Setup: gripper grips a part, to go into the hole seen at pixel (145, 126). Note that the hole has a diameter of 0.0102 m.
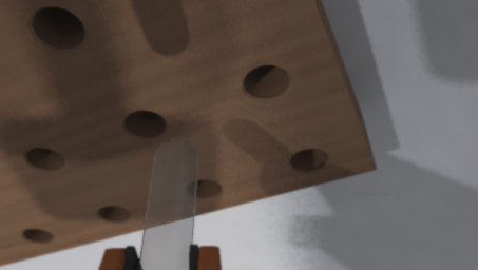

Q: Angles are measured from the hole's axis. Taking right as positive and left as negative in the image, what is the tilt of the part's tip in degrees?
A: 2°
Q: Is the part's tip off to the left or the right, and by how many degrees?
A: The right, 2°
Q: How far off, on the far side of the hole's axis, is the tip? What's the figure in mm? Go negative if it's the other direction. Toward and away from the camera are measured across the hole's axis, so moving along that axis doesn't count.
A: -14.5
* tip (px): [178, 143]
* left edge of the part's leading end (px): [168, 142]
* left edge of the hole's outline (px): [124, 124]
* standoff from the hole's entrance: 16.5 mm
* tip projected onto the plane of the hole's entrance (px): [181, 86]
